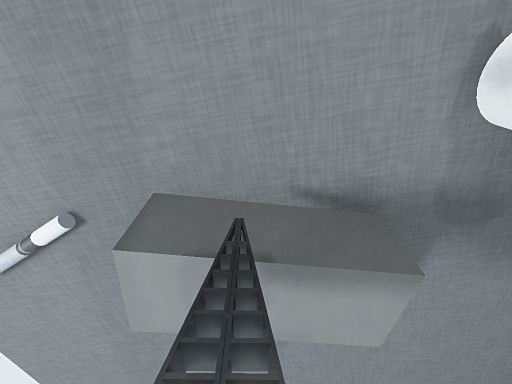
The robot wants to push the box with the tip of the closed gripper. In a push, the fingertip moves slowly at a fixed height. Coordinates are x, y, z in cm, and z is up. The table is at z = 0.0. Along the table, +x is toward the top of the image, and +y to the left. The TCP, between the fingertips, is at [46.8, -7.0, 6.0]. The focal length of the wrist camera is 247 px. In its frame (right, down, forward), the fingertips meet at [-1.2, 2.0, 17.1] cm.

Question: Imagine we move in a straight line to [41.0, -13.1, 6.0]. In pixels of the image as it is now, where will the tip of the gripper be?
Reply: [317, 279]

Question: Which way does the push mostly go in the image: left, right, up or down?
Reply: right

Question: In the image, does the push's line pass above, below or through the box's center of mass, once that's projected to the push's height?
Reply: Above it

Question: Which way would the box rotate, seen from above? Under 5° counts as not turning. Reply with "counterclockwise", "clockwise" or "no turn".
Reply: clockwise

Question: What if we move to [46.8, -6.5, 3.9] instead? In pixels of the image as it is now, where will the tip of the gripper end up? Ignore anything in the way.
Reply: [233, 204]

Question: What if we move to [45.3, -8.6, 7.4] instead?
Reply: [261, 250]

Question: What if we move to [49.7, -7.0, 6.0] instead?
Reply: [237, 184]

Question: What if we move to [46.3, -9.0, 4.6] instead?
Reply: [266, 215]
